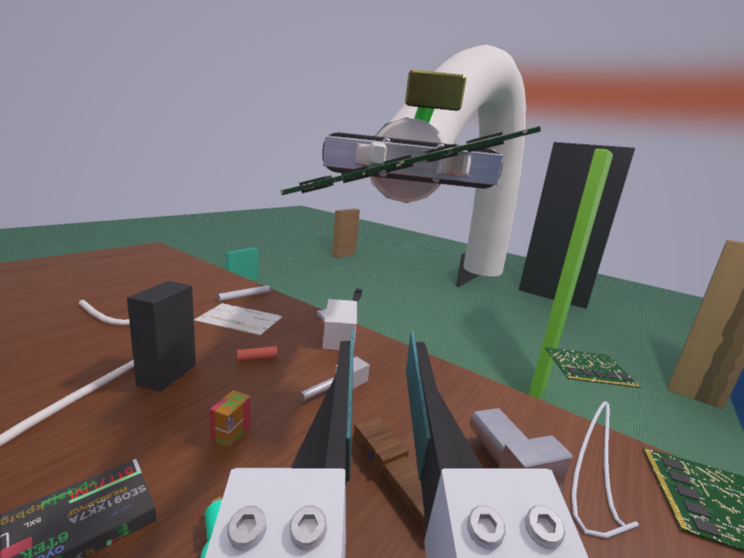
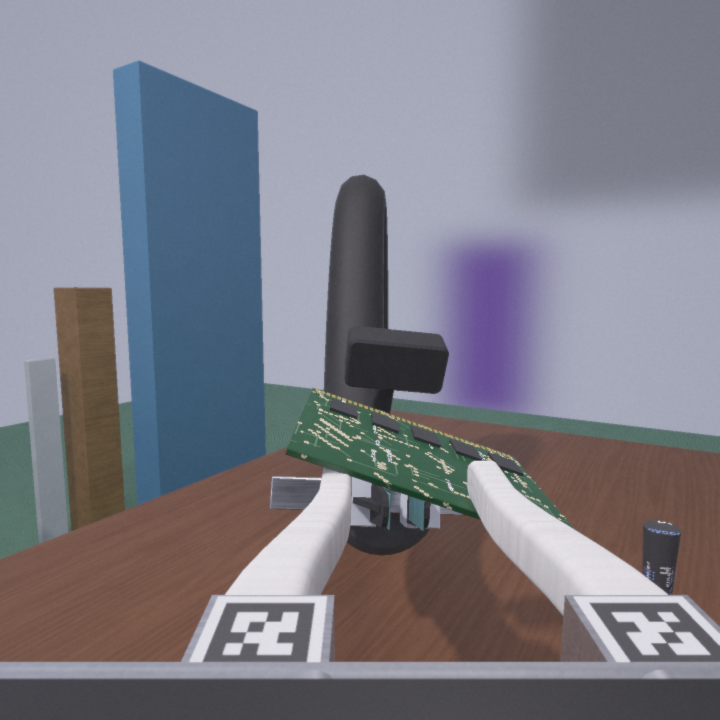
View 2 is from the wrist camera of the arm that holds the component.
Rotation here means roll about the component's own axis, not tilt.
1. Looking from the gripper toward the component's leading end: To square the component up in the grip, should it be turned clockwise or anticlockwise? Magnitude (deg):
anticlockwise, 19 deg

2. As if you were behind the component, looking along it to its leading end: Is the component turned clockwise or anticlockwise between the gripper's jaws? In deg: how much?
clockwise, 19 deg

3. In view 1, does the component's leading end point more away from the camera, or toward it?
toward
